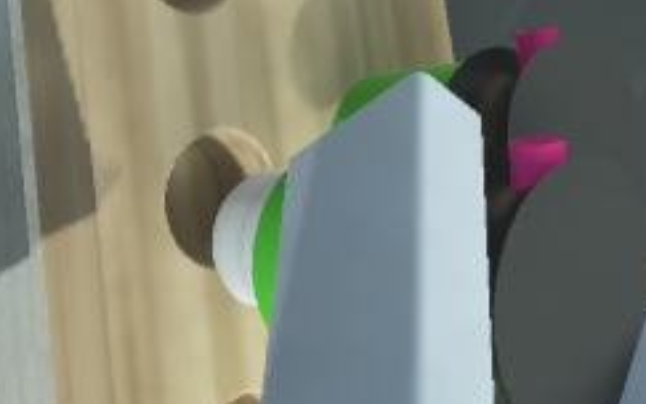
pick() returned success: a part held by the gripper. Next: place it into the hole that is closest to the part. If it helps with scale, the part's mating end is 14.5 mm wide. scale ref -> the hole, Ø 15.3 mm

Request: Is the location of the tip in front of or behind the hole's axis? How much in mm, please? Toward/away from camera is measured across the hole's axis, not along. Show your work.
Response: Tip at x=256, y=233, hole at x=222, y=196
Gap along the axis ≈ 11.0 mm
Pushed straight in, it lands at x=202, y=233
Its miss has a component of 18.8 px toward the viewer
Scale that way ≈ 7.03 px/mm
Offset = 18.8 / 7.03 = 2.7 mm
=> In front, 2.7 mm

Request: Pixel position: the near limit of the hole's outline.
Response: x=168, y=197

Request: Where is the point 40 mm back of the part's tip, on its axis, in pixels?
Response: x=525, y=285

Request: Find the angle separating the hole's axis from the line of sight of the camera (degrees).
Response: 34 degrees

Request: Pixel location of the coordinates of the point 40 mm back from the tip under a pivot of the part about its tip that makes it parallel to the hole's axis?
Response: x=507, y=232

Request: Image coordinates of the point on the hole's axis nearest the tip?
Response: x=277, y=194

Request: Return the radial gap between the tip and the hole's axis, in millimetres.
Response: 4.9 mm

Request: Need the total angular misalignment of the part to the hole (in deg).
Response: 8 degrees
